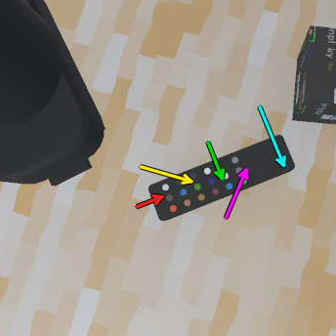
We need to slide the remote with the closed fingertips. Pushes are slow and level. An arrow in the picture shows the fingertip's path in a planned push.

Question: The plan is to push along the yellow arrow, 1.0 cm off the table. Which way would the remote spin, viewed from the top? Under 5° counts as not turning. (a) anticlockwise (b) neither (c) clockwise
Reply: a

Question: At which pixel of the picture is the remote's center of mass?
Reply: [222, 177]

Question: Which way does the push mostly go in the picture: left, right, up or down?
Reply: right
